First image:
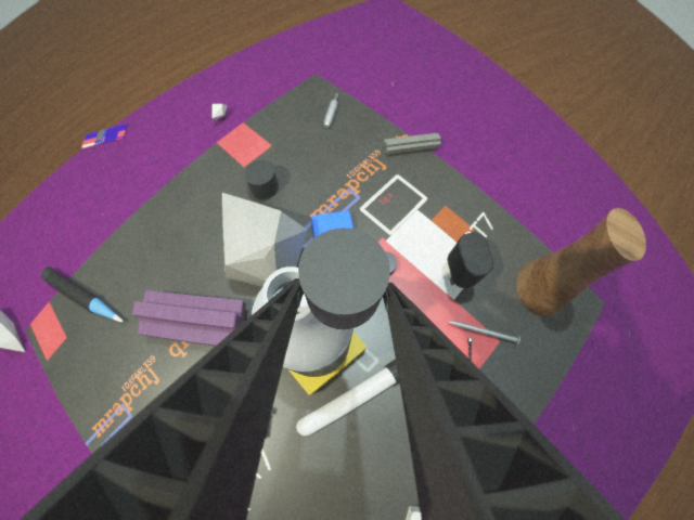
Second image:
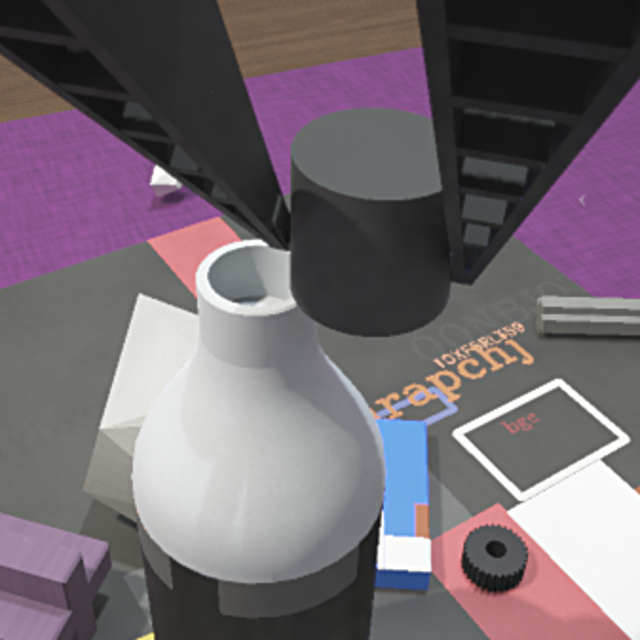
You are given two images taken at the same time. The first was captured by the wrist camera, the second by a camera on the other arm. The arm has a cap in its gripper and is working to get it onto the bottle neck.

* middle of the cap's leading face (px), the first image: [343, 293]
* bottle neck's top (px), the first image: [289, 293]
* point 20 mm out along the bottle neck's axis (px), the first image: [281, 276]
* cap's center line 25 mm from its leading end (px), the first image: [344, 270]
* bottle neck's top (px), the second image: [257, 274]
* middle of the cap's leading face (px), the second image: [369, 285]
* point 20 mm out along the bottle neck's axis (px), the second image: [255, 176]
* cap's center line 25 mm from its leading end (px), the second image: [379, 158]
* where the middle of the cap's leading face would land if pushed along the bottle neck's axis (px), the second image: [369, 294]
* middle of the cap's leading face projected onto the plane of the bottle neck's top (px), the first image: [343, 294]
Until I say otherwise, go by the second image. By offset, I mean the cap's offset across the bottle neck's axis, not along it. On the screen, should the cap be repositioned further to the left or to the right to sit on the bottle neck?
It should be repositioned further to the left.
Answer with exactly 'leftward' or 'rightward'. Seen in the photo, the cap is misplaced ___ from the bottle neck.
rightward
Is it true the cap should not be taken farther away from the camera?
No
